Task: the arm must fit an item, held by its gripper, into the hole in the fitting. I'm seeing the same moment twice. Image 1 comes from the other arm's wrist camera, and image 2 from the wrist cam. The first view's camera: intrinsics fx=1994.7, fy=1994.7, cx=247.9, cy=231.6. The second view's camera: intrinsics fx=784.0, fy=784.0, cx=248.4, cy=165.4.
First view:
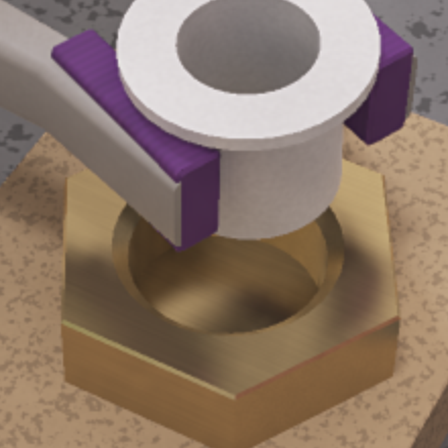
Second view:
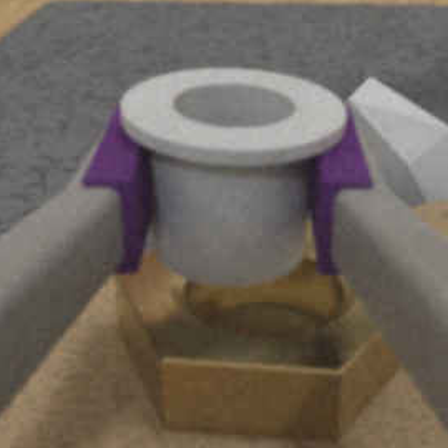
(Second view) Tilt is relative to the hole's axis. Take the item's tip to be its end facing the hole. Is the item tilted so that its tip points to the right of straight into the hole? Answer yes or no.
no

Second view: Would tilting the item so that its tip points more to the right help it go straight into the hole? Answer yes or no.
yes

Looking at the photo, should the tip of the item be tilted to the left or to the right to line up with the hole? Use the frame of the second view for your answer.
To the right.

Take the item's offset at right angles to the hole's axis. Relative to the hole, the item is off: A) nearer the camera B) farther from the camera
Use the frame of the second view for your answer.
A

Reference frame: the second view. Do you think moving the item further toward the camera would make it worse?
Yes

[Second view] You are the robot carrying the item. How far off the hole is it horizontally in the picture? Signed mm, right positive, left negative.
-5 mm
